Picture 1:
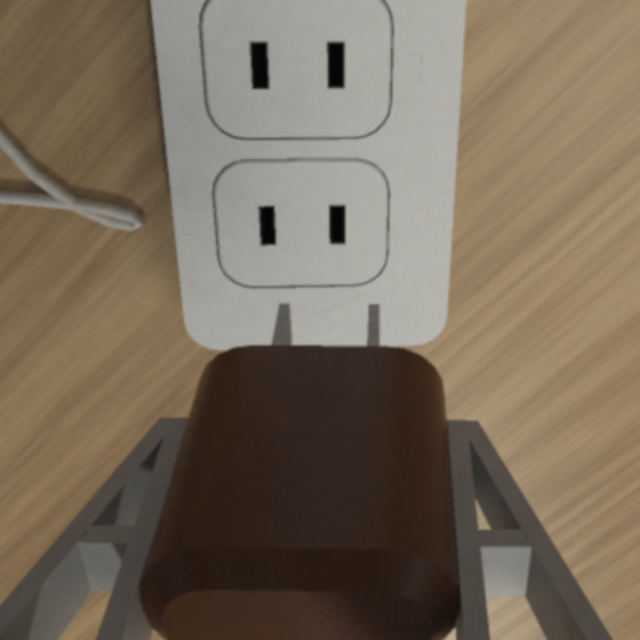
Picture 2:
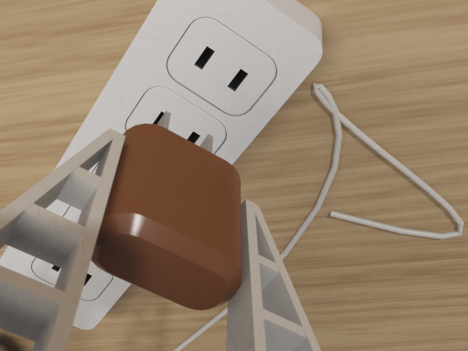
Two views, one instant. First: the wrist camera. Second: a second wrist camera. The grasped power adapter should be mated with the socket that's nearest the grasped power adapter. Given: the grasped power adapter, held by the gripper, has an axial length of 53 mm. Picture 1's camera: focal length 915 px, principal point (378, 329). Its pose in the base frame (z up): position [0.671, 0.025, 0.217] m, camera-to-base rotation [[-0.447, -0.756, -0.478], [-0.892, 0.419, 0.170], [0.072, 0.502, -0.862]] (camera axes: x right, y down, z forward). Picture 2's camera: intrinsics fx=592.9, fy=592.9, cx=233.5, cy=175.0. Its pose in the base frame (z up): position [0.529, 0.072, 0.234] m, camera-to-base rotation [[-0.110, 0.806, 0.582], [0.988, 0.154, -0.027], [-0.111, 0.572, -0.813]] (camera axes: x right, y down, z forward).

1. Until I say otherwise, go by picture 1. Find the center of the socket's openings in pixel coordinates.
(302, 225)
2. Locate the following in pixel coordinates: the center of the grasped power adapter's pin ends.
(330, 320)
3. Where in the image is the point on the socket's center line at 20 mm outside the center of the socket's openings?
(302, 274)
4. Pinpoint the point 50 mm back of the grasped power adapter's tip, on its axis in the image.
(300, 601)
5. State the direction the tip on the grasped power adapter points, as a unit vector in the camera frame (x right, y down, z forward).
[0.01, -0.56, 0.83]
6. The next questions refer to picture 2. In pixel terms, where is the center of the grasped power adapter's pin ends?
(183, 131)
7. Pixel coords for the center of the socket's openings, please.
(221, 69)
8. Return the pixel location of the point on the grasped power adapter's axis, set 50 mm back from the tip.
(165, 262)
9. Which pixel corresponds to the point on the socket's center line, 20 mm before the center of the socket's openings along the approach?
(212, 98)
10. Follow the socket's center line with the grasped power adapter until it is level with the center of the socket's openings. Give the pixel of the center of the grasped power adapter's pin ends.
(206, 67)
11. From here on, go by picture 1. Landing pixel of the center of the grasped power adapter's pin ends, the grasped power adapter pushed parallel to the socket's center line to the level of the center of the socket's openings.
(324, 212)
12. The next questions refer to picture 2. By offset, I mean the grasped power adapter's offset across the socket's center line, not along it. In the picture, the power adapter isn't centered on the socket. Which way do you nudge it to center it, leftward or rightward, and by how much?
Rightward, 4.6 mm
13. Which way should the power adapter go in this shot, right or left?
It should go right.
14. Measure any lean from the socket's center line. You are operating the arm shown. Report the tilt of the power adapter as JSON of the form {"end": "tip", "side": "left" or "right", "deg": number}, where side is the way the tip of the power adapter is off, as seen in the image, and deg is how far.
{"end": "tip", "side": "left", "deg": 6}
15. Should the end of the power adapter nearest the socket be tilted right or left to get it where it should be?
right
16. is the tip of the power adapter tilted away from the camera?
yes
